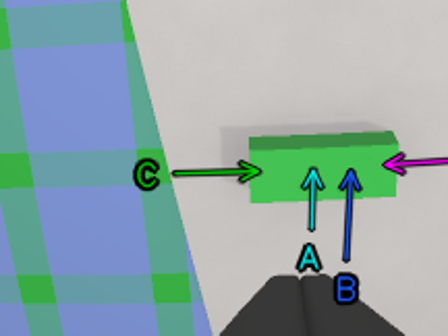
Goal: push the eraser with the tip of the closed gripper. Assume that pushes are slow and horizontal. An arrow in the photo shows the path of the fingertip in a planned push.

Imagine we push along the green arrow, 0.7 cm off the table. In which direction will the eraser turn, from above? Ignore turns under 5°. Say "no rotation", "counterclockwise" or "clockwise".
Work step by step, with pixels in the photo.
The push goes from [174, 173] to [257, 171].
In the photo, it goes mostly right.
The center of mass is at [322, 167].
The push's line passes through the center of mass.
Pushing right, through the center of mass, slides it with almost no turn.
Answer: no rotation
